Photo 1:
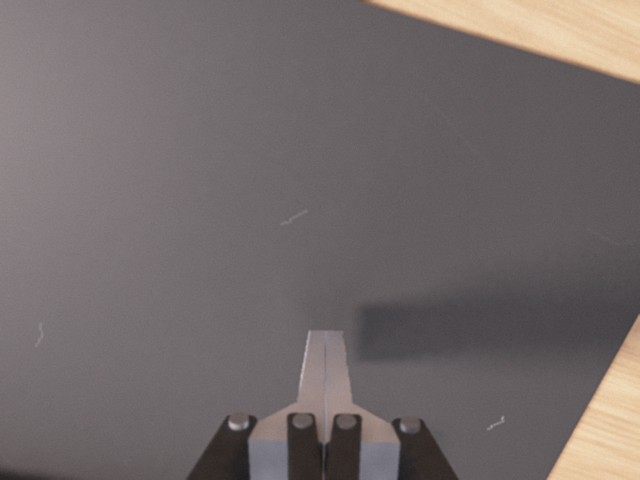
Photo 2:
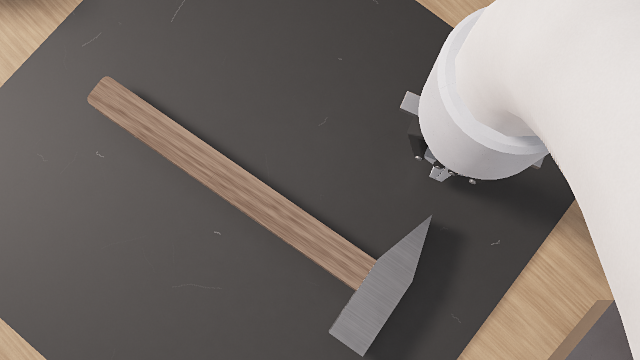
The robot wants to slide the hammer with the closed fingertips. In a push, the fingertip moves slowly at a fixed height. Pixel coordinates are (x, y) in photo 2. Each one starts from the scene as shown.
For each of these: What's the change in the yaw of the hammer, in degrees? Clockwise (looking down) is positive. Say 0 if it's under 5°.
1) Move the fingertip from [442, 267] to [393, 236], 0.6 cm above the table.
-23
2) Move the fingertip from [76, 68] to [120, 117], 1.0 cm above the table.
0
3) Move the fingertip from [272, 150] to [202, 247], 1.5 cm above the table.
-33
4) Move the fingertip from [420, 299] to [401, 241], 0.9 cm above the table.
-20
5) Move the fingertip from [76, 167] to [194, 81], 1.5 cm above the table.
20
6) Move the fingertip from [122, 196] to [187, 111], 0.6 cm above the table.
15
